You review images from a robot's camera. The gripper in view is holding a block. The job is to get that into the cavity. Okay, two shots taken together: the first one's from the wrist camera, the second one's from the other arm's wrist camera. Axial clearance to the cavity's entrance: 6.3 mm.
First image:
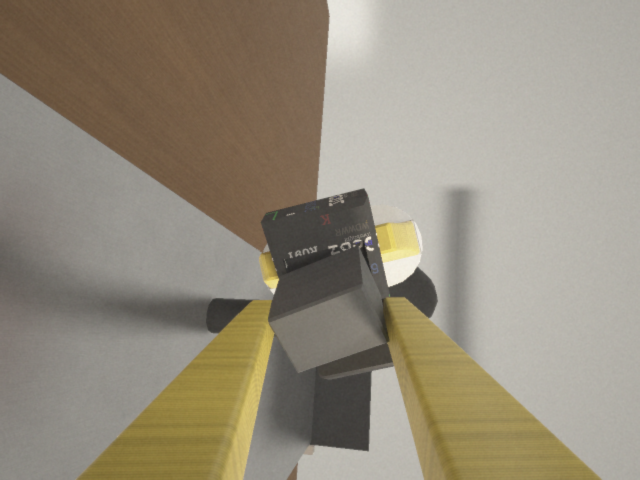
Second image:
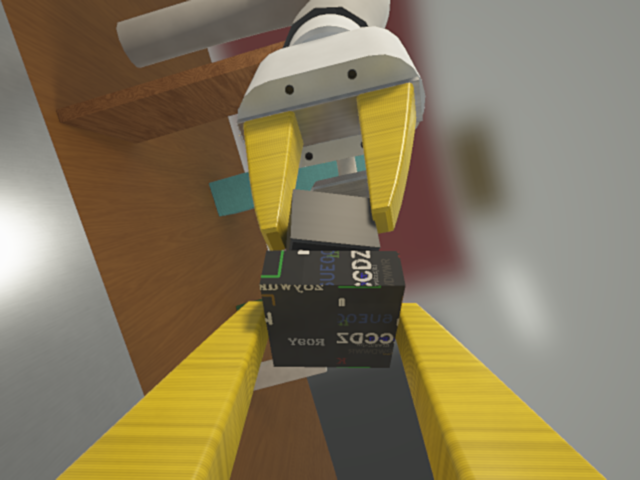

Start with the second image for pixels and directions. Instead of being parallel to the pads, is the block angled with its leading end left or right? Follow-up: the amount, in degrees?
right, 2°
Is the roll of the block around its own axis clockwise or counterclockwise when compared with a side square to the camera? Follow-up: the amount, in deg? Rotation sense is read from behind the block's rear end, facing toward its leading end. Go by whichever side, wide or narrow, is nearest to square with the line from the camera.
counterclockwise, 13°
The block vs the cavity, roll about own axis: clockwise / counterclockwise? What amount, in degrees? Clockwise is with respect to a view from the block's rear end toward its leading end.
counterclockwise, 10°
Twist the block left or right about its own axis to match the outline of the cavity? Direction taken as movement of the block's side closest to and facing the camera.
left
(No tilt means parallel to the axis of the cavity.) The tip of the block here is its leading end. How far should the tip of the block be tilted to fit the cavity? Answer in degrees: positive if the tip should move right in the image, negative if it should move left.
-3°
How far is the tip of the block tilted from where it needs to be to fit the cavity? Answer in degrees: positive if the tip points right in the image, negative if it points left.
+3°
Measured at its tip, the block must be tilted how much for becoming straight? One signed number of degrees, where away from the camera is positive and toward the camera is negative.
-3°
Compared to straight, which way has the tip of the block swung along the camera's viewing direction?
Away from the camera
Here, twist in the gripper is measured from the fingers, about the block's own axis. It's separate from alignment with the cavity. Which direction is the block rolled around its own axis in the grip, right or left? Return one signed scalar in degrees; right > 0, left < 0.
+23
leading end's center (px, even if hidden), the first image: (330, 284)
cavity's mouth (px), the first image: (330, 276)
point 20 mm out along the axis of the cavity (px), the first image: (331, 302)
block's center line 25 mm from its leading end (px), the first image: (328, 326)
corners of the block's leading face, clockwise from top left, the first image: (283, 276), (356, 246), (377, 292), (306, 318)
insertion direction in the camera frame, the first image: [0.00, -0.33, 0.94]
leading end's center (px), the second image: (330, 266)
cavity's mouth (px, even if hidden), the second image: (330, 280)
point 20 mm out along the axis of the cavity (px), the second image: (330, 240)
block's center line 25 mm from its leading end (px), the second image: (327, 218)
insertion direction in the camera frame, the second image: [-0.02, 0.66, -0.75]
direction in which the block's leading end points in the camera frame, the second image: [0.03, 0.69, -0.72]
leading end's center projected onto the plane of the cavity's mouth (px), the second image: (330, 279)
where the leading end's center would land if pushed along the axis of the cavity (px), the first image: (330, 276)
